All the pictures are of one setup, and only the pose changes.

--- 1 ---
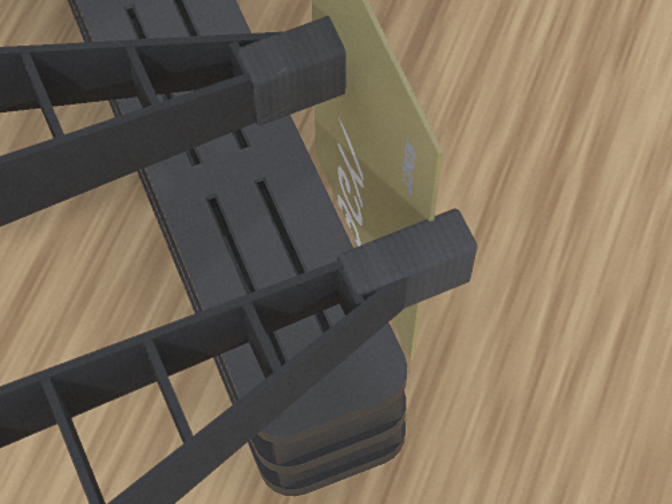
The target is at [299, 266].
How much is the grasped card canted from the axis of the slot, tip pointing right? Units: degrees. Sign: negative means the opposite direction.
-1.7
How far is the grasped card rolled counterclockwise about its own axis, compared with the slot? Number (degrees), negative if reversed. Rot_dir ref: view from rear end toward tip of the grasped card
0.5
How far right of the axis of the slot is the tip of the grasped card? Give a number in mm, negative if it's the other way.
15.2
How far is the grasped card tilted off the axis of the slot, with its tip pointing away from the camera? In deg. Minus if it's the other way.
4.8
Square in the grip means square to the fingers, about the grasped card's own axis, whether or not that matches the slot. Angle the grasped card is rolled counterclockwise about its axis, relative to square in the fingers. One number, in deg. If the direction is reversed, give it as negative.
-1.4
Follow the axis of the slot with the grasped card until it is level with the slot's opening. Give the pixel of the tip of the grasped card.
[365, 316]

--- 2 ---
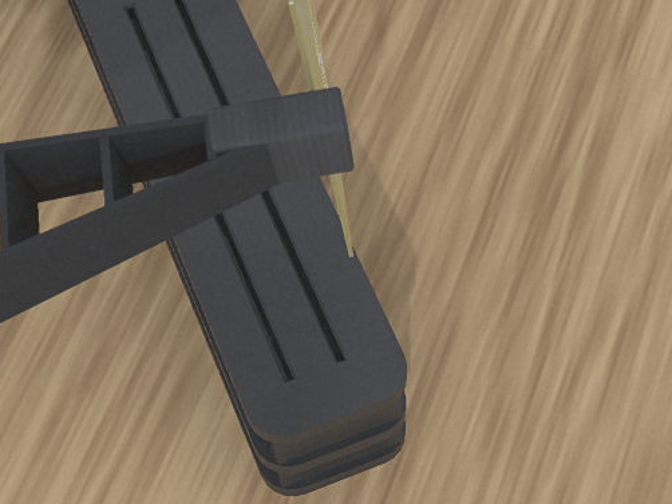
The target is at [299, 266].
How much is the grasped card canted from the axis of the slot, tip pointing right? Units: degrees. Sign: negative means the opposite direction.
5.0
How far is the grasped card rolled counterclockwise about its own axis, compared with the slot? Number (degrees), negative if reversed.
-14.9
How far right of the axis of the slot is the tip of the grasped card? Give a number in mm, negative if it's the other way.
10.8
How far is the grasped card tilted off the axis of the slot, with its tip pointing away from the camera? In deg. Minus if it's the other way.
3.7
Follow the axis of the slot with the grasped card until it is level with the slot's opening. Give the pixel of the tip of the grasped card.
[341, 250]

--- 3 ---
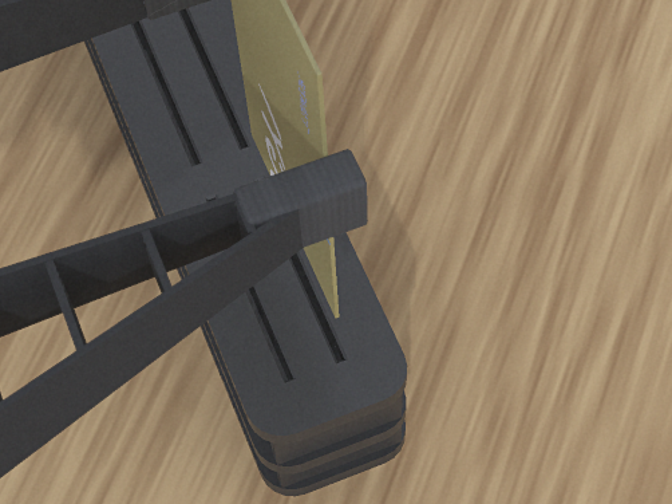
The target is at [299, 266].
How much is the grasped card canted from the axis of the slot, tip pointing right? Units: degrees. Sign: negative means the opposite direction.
0.0
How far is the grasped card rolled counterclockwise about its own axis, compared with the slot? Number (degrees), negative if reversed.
0.0
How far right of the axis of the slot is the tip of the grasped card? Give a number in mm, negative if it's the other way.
0.0
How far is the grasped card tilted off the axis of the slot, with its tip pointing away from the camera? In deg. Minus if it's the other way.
0.0
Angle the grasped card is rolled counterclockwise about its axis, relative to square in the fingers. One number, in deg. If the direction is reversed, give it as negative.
0.0
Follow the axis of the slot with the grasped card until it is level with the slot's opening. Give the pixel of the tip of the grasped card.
[299, 266]

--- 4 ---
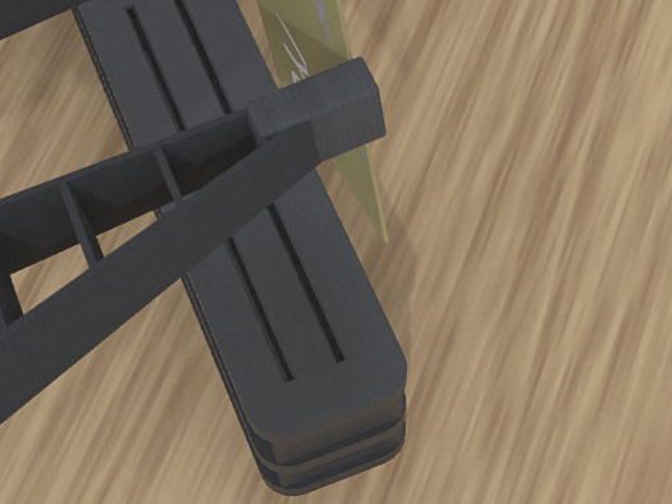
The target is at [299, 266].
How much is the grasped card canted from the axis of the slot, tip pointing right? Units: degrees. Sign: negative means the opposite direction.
5.8
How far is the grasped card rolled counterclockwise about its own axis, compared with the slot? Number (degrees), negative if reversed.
5.6
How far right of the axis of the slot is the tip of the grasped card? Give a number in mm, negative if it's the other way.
10.0
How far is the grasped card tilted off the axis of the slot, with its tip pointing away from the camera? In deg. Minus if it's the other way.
-0.9
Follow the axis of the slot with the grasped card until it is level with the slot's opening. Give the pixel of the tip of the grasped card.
[335, 224]

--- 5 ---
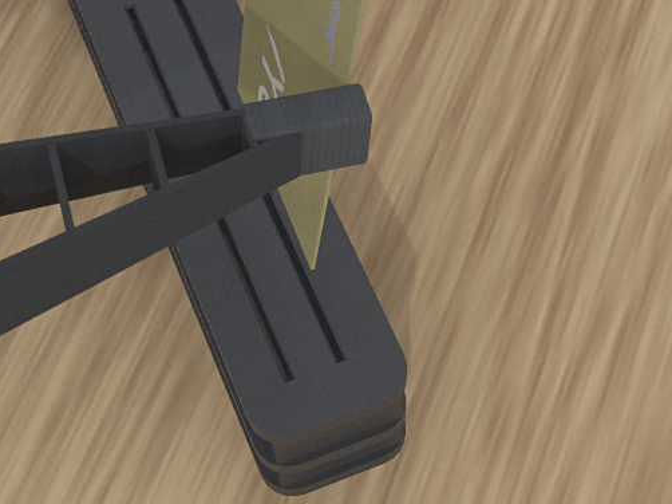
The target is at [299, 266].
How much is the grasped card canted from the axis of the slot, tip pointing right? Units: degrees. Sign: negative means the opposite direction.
-9.4
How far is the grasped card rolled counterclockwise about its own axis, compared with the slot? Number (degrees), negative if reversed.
-2.2
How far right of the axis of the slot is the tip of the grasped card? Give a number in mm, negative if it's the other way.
-3.1
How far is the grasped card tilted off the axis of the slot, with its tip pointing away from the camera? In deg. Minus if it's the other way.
-2.7
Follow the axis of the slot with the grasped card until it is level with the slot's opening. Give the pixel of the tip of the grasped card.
[281, 227]

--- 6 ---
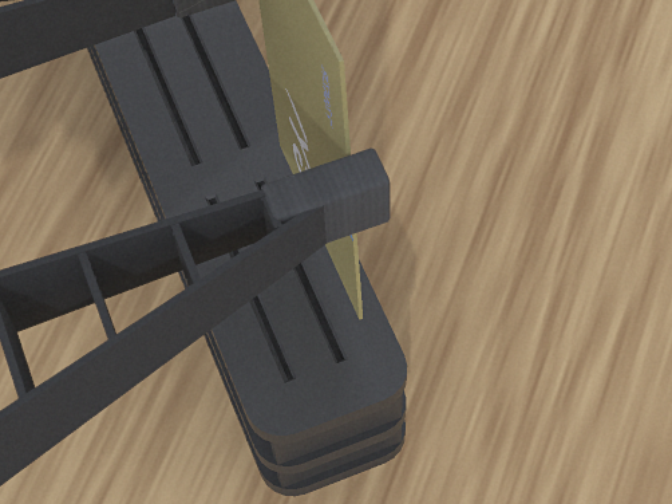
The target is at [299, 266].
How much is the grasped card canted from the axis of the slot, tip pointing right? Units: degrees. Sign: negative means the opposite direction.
0.9
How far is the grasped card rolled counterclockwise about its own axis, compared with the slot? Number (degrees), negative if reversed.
-1.0
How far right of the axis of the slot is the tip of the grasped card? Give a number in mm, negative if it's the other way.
5.9
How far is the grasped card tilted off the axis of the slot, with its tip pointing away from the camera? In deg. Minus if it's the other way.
-3.2
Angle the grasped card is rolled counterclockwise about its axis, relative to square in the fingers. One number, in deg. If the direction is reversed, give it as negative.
-0.2
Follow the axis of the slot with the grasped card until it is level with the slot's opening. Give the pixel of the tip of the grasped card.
[322, 258]

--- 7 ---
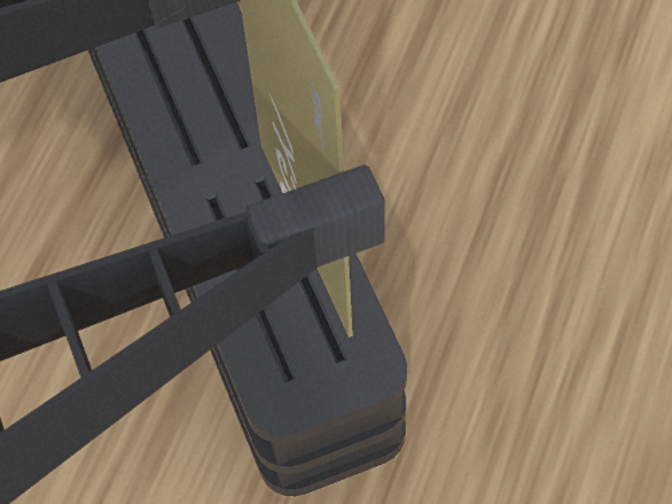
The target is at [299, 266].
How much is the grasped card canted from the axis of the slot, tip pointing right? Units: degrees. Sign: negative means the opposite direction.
0.0
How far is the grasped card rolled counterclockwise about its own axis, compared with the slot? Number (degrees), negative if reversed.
0.0
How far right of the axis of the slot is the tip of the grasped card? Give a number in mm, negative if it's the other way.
2.2
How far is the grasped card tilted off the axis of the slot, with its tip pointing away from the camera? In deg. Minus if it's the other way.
0.0
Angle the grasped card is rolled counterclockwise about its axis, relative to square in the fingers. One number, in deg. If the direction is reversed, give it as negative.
0.0
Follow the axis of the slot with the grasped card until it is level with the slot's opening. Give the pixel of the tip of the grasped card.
[311, 299]

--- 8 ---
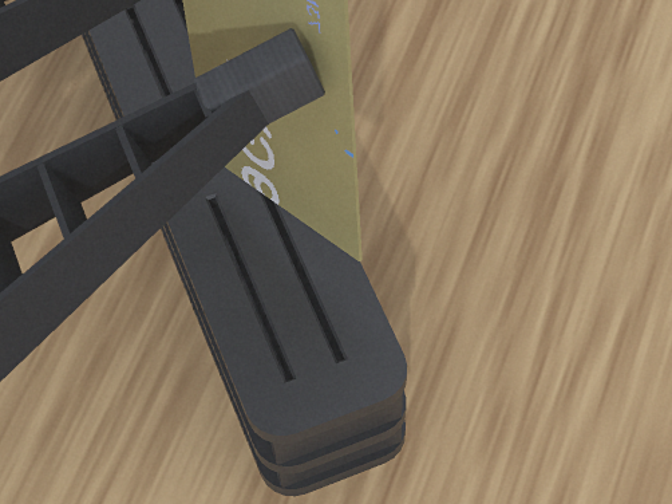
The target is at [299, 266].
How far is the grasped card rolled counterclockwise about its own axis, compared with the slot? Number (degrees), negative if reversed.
22.4
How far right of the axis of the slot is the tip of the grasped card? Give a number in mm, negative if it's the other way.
-2.2
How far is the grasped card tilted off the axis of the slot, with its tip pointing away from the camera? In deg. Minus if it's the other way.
-14.3
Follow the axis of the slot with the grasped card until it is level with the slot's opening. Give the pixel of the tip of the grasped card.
[285, 233]
